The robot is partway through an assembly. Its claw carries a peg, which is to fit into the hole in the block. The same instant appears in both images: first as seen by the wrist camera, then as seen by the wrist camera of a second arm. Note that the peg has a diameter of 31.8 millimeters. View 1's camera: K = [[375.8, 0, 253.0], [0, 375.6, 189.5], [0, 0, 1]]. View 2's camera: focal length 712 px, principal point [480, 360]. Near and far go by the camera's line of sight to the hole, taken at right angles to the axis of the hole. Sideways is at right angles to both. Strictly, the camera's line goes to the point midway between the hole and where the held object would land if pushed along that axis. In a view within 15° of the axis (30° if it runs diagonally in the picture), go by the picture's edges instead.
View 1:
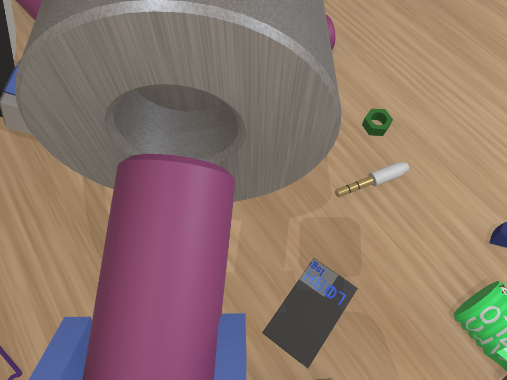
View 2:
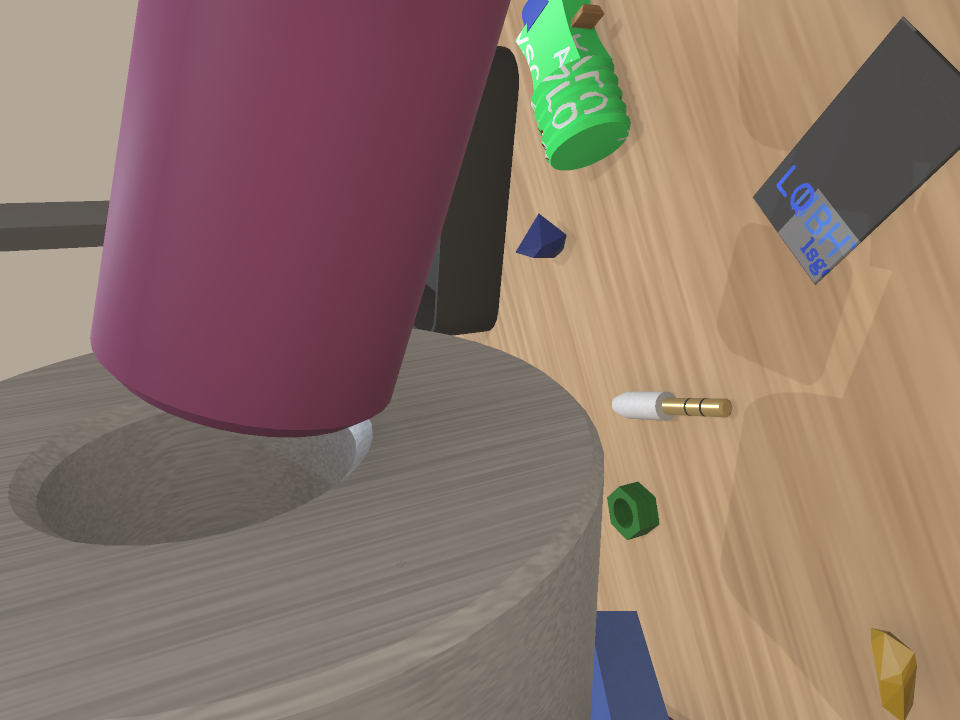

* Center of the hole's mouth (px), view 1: [177, 133]
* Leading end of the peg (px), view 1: [179, 168]
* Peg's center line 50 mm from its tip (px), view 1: [153, 360]
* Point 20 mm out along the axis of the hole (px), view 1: [171, 199]
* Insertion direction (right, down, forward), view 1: [-0.02, -0.89, 0.46]
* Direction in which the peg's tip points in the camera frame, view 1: [0.09, -0.98, 0.18]
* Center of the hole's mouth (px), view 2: [204, 445]
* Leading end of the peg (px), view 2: [249, 373]
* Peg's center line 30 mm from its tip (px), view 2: [311, 99]
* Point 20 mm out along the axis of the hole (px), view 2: [174, 270]
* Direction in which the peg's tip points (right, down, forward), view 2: [-0.30, 0.90, 0.32]
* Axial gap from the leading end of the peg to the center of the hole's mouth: 7.6 mm
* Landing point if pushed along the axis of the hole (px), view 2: [257, 434]
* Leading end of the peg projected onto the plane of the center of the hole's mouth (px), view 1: [180, 145]
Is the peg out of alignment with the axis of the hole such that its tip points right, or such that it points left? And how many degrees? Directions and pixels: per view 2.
Left, 18 degrees
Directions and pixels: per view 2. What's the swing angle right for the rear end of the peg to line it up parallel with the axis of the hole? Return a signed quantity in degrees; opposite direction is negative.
-18
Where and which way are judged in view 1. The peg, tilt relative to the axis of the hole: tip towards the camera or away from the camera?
Towards
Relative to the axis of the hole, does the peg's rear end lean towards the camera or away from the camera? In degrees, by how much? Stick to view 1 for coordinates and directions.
Away, 18 degrees
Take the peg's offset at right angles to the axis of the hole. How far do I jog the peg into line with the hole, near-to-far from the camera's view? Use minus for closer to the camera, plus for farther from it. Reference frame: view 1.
-5.7 mm
